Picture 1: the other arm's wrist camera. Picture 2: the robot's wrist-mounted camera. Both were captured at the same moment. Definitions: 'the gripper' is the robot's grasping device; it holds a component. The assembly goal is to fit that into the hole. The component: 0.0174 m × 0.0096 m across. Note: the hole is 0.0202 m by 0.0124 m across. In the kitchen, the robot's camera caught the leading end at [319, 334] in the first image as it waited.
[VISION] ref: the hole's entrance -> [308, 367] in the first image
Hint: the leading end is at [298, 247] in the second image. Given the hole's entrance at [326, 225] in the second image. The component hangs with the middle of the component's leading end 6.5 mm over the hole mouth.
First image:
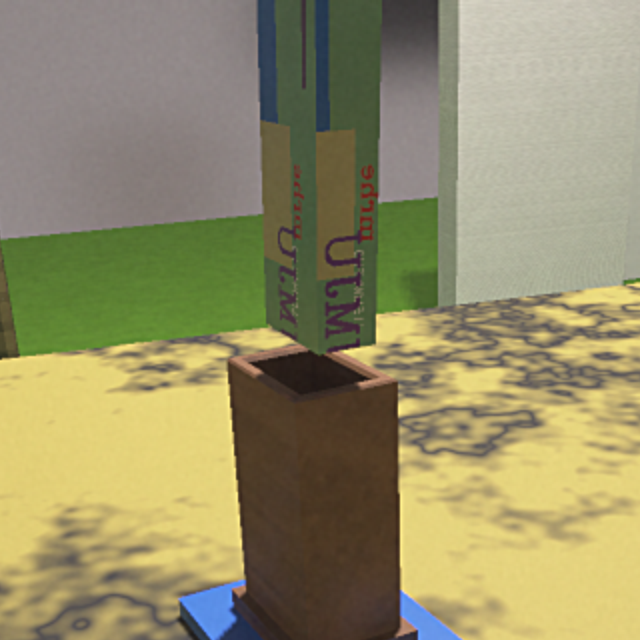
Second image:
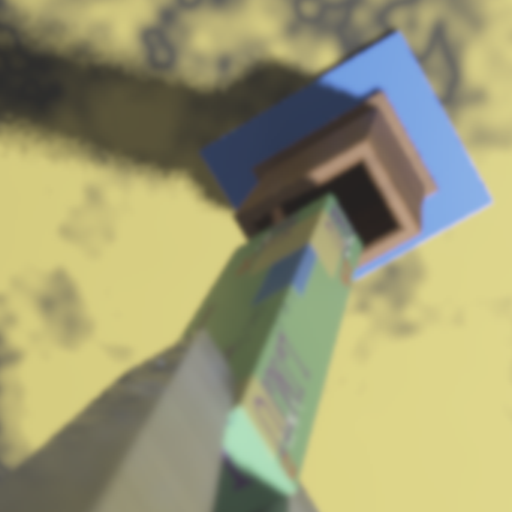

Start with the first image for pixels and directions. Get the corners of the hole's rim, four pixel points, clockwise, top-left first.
[246, 359], [313, 345], [375, 377], [302, 393]
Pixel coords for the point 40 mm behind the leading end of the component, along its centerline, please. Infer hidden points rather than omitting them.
[317, 48]
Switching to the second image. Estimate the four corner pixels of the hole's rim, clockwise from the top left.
[252, 223], [361, 160], [400, 228], [292, 289]
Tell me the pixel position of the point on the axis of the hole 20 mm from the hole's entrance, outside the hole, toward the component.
[315, 253]
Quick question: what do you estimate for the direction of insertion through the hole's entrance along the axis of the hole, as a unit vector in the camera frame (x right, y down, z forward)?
[0.05, -0.33, 0.94]
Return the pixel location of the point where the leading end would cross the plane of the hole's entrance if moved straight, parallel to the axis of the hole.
[302, 238]
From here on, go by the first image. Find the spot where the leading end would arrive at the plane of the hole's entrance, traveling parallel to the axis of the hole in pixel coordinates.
[320, 375]
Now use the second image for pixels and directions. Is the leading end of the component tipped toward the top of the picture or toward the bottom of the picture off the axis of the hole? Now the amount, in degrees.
up, 2 deg
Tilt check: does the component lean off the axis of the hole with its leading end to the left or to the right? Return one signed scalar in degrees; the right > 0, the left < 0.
1
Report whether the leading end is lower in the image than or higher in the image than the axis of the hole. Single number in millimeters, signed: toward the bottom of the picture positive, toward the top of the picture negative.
2
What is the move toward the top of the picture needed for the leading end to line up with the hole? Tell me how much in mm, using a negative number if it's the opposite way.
2
